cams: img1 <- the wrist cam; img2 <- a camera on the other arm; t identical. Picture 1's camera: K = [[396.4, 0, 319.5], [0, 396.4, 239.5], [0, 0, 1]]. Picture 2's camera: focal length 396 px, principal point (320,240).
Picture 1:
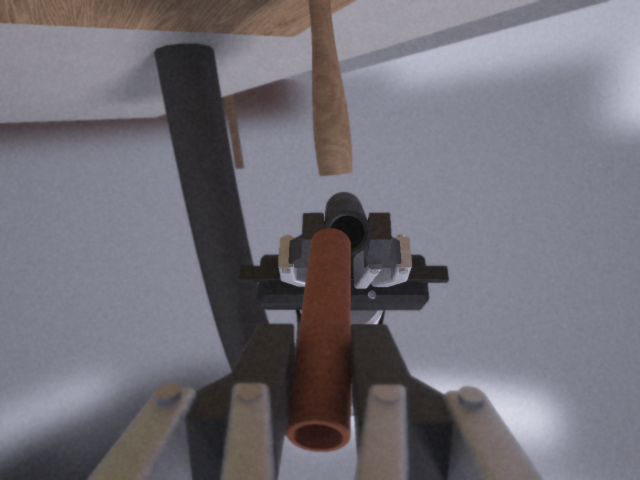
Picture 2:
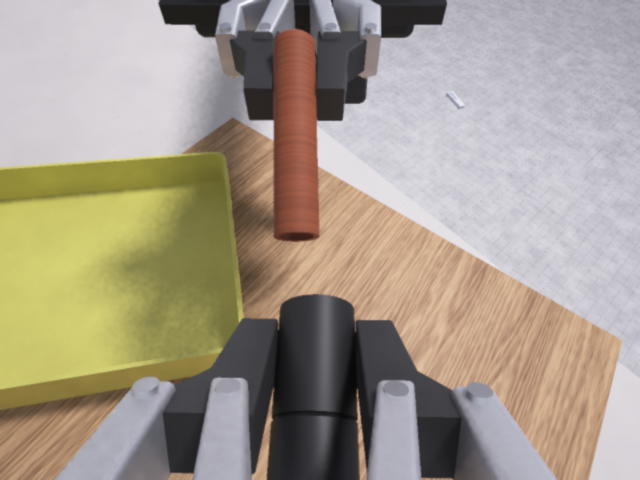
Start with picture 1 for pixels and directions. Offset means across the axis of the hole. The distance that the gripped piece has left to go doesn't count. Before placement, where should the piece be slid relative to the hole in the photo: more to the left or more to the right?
It should be slid more to the right.
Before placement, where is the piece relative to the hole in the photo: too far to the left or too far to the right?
It's too far to the left.
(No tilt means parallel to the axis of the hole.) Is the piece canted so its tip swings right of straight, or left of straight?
Right
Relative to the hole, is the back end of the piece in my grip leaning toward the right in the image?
No
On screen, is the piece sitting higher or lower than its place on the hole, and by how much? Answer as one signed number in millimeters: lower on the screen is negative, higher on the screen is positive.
+2.5 mm
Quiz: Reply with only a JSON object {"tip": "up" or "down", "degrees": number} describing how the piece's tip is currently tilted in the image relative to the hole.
{"tip": "up", "degrees": 21}
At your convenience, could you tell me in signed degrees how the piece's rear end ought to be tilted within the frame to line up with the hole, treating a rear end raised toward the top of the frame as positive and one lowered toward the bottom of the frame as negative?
+21°
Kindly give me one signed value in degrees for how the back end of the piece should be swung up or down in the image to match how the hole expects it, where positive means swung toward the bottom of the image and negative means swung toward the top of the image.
-21°
